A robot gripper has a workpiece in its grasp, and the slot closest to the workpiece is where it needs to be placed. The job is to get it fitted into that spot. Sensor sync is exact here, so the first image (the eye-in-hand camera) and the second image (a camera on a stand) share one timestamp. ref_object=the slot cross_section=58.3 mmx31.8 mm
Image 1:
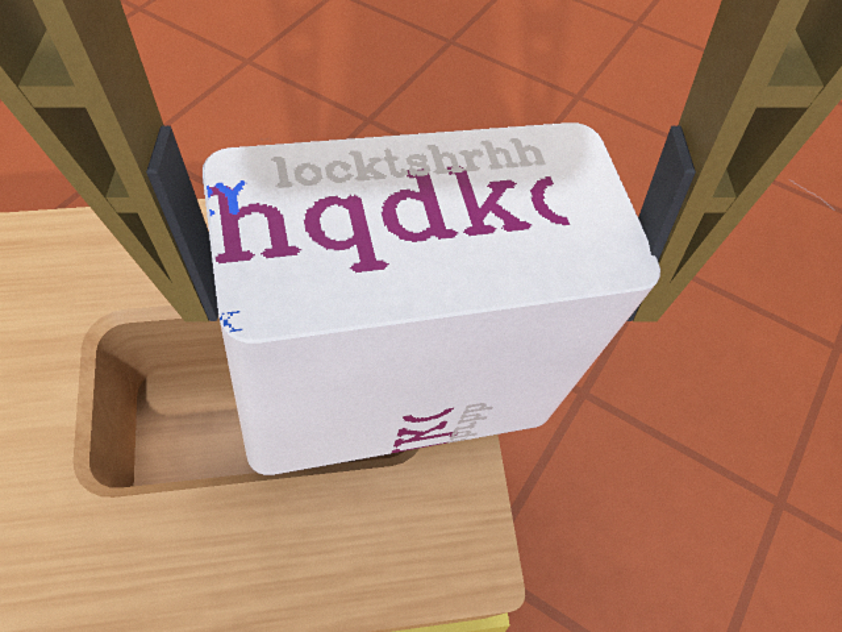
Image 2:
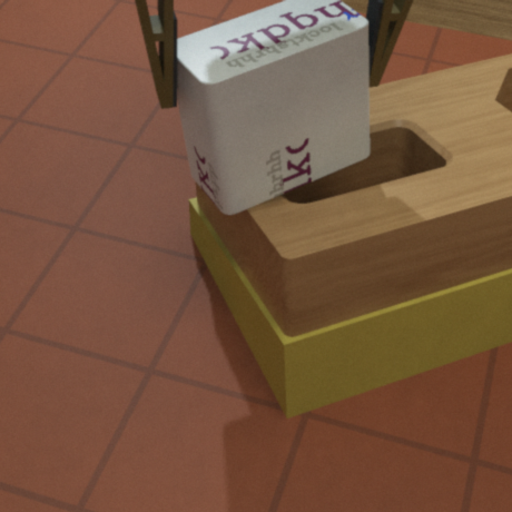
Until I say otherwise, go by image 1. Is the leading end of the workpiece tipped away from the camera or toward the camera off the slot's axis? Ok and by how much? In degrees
toward, 4°
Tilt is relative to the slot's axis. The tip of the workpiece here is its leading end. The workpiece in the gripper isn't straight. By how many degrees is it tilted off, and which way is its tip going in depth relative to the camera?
4°, tip toward the camera
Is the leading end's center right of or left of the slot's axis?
right
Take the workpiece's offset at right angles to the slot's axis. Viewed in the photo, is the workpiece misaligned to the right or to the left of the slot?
Right
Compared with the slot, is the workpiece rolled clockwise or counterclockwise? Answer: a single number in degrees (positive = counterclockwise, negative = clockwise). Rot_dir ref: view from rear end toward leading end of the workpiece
6
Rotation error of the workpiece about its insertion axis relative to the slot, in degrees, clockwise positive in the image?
-6
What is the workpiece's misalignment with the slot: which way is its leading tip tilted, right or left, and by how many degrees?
Left, 6 degrees
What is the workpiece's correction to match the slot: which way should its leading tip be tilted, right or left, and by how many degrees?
Right, 6 degrees
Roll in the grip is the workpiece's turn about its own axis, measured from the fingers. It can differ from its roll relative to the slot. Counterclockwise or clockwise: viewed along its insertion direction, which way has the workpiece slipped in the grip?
It has slipped counterclockwise in the grip.
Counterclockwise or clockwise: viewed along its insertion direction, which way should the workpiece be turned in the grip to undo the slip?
It should be turned clockwise in the grip.
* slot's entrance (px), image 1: (252, 385)
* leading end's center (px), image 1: (393, 377)
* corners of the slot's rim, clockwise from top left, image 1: (94, 321), (399, 294), (419, 452), (83, 489)
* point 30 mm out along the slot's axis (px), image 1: (222, 317)
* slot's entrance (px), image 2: (353, 158)
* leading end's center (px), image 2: (280, 163)
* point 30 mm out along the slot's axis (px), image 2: (355, 77)
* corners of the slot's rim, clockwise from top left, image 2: (255, 156), (405, 119), (453, 160), (294, 203)
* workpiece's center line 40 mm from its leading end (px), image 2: (269, 57)
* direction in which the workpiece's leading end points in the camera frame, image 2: [0.09, 0.72, 0.69]
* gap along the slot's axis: 3.6 mm
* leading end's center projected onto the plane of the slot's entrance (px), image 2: (280, 173)
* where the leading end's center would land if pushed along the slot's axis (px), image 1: (392, 383)
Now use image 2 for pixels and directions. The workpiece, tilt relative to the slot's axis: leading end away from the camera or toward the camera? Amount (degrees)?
away, 6°
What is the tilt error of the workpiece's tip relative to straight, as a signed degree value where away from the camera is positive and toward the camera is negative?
+6°
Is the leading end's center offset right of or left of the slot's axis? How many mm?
left, 24.3 mm
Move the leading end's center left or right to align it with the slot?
right
